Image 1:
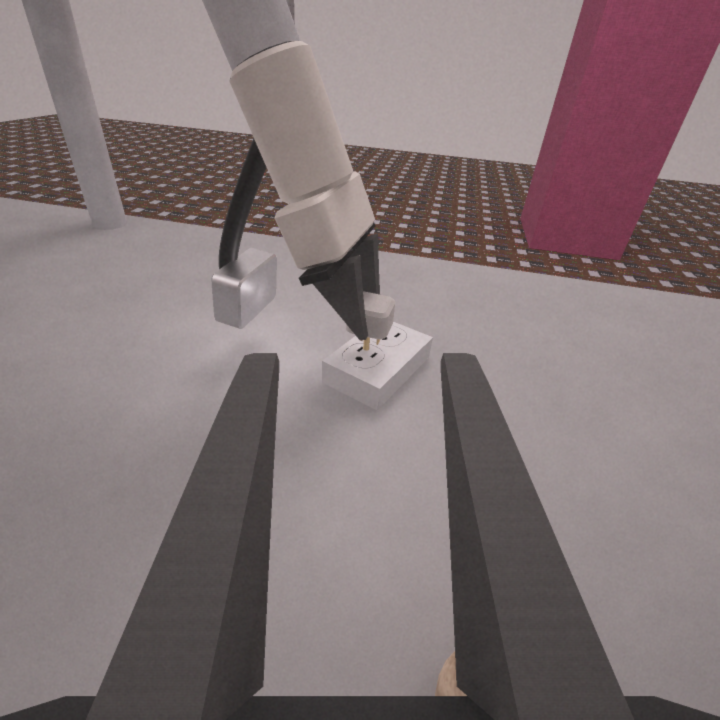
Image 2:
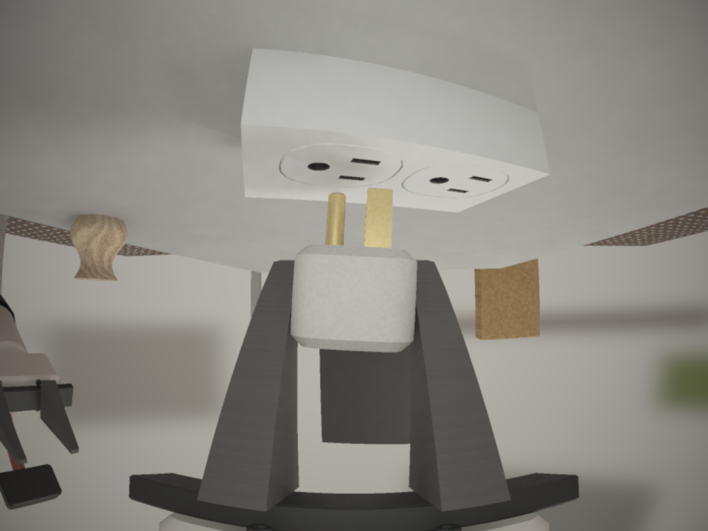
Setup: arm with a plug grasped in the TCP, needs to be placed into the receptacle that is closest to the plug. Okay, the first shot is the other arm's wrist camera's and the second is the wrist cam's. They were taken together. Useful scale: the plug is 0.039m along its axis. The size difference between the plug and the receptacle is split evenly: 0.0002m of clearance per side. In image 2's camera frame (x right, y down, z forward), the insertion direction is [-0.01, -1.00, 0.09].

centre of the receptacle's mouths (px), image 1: (363, 355)
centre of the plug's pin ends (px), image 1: (368, 344)
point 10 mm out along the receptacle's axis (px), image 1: (364, 344)
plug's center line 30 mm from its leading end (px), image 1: (370, 312)
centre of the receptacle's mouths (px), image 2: (340, 168)
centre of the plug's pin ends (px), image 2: (359, 195)
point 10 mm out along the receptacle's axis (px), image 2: (340, 204)
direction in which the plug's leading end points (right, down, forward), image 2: [0.05, -0.99, 0.10]
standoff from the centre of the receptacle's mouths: 7.1 mm
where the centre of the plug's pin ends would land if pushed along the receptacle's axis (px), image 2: (359, 171)
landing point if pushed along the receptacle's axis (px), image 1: (367, 352)
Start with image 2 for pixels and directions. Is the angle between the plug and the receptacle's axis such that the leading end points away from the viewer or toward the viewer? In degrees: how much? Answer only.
0°
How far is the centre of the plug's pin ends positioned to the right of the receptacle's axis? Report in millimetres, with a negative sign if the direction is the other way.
5.1
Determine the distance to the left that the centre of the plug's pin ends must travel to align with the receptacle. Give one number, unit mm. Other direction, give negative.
5.1
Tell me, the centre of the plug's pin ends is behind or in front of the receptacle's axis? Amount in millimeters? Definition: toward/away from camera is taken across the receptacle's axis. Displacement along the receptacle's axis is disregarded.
behind, 2.0 mm
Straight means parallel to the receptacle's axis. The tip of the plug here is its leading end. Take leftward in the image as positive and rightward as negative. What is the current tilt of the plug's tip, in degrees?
-4°
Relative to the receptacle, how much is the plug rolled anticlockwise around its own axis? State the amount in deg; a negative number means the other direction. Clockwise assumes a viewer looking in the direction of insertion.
17
